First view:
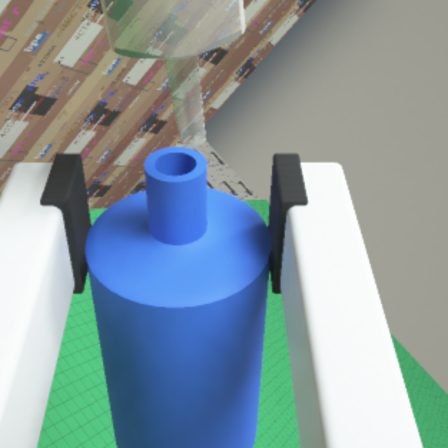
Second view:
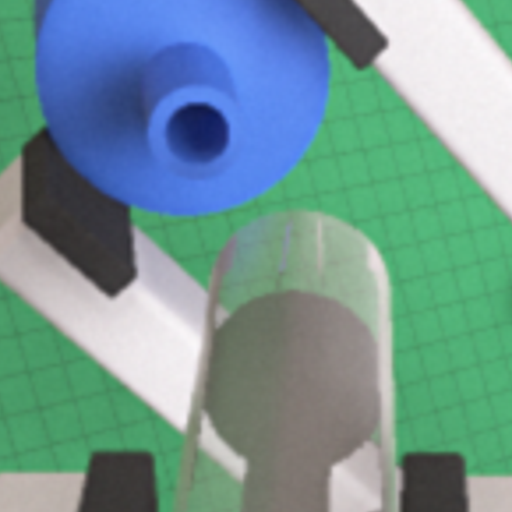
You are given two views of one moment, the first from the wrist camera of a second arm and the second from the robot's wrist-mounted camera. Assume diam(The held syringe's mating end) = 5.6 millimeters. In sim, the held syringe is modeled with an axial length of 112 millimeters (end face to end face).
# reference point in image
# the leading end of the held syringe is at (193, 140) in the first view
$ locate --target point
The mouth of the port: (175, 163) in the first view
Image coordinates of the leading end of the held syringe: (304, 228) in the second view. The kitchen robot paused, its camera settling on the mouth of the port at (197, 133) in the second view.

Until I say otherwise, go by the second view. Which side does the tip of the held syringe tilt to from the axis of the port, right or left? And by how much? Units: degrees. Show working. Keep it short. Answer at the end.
Tip at (304, 228)
50 mm back along its center line: (290, 433)
If it were straight, that would be at (370, 434)
The difference has a component of 76.8 px left
At about 9.55 px/mm, that's 76.8 / 9.55 = 8.0 mm
Its back end leans asin(8.0 / 50) = 9° that way, so its tip points right
Final answer: 9° right
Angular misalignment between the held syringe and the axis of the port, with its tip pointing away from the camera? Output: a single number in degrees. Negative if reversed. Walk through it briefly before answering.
Tip at (304, 228)
50 mm back along its center line: (290, 433)
If it were straight, that would be at (370, 434)
The difference has a component of 18.1 px closer to the camera
At about 8.03 px/mm, that's 18.1 / 8.03 = 2.3 mm
Its back end leans asin(2.3 / 50) = 3° that way, so its tip points farther from the camera
Final answer: 3
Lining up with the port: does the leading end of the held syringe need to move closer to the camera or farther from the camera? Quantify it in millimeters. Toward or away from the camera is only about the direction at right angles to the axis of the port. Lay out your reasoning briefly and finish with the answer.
The second view: tip at (304, 228), port at (197, 133)
The first view: tip at (193, 140), port at (175, 163)
Let g be the gap along the axis, d the offset away from the second view's camera, and s the offset to the right in the second view
s ≈ 10.1 mm
In the second view it looks 14.2 mm out along the axis: 0.38 g + 0.92 d - 0.06 s = 14.2
In the first view it looks 3.9 mm out along the axis: 0.83 g - 0.48 d - 0.3 s = 3.9
Solving: g = 14.3 mm, d = 10.2 mm
Final answer: 10.2 mm closer
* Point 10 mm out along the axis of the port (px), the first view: (173, 121)
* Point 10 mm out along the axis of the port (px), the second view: (204, 164)
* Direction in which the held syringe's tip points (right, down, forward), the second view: [0.00, -0.61, 0.79]
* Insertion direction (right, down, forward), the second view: [-0.17, -0.61, 0.77]
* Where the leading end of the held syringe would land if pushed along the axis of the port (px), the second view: (289, 183)
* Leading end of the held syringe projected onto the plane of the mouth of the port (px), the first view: (194, 204)
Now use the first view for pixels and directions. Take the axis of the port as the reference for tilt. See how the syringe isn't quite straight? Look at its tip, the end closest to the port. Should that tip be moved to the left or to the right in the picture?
Left
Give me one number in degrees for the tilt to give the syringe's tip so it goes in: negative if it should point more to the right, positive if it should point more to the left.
+7°
